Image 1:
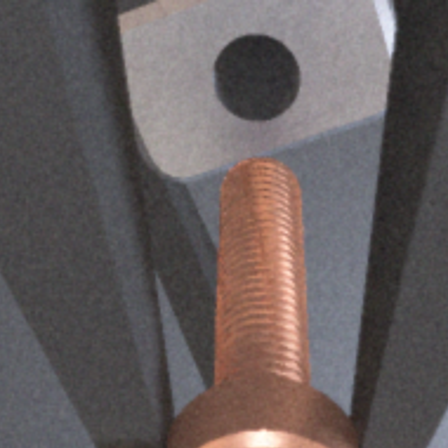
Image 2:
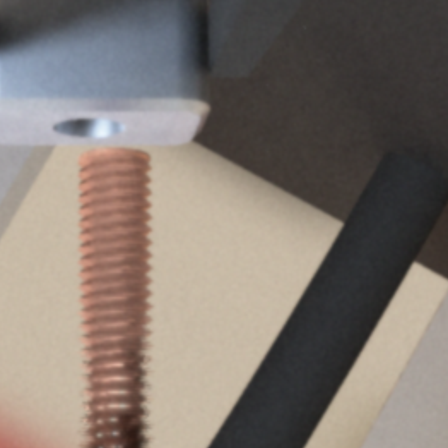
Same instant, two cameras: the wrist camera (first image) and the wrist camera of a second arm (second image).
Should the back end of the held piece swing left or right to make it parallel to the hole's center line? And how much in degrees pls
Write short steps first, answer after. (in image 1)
Tip at (260, 193)
30 mm back along its center line: (262, 338)
If it were straight, that would be at (262, 338)
The difference has a component of 0.3 px left
At about 9.41 px/mm, that's 0.3 / 9.41 = 0.0 mm
Its back end leans asin(0.0 / 30) = 0° that way
Answer: 0°
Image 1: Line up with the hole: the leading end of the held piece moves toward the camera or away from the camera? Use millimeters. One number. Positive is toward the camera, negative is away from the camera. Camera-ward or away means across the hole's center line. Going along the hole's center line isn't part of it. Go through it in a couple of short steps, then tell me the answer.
Image 1: tip at (260, 193), hole at (256, 78)
Image 2: tip at (114, 155), hole at (88, 128)
Let g be the gap along the axis, d the offset away from image 1's camera, and s the offset to the right in image 1
s ≈ 0.3 mm
In image 1 it looks 12.6 mm out along the axis: 0.42 g + 0.91 d = 12.6
In image 2 it looks 3.7 mm out along the axis: 0.97 g - 0.25 d - 0.09 s = 3.7
Solving: g = 6.6 mm, d = 10.8 mm
Answer: 10.8
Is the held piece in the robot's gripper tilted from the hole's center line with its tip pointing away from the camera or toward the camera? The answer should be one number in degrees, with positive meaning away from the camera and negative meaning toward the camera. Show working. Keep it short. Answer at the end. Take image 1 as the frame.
If it were straight, the held piece would be seen about 29° from end-on
It's seen about 29° from end-on
Its back end leans 29 - 29 = 0°
Answer: 0
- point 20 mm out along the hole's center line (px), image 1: (257, 163)
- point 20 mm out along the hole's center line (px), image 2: (88, 266)
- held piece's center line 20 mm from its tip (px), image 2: (115, 306)
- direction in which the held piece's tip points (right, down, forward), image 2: [0.00, -0.98, 0.20]
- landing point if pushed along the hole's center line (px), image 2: (114, 108)
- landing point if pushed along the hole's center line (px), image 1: (260, 166)
